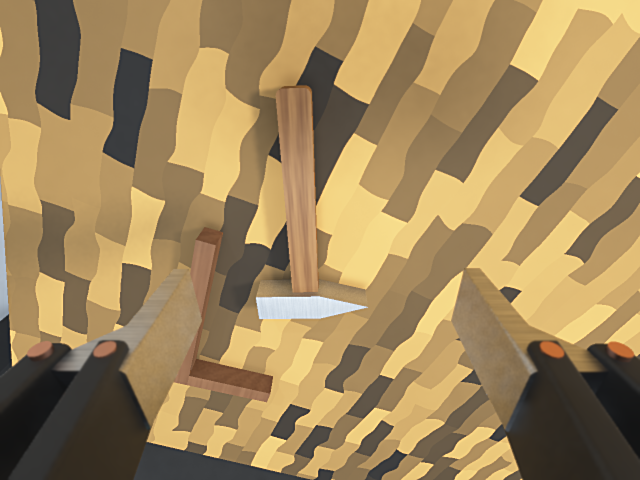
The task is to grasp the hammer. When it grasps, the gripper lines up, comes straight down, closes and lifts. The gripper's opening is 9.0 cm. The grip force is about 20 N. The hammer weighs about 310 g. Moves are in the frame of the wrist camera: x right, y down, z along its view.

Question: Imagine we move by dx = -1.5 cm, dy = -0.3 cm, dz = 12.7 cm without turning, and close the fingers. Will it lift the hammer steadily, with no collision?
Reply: No.

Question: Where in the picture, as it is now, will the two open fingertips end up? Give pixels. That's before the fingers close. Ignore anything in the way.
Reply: [241, 262] and [363, 262]

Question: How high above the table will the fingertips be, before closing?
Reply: 2.3 cm

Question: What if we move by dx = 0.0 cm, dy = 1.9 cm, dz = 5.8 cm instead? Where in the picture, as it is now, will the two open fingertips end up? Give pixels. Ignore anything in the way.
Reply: [237, 312] and [410, 312]

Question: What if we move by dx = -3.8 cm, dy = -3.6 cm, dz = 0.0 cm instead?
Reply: [86, 193] and [345, 191]

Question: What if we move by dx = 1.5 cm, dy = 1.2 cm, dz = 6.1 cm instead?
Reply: [267, 298] and [436, 298]
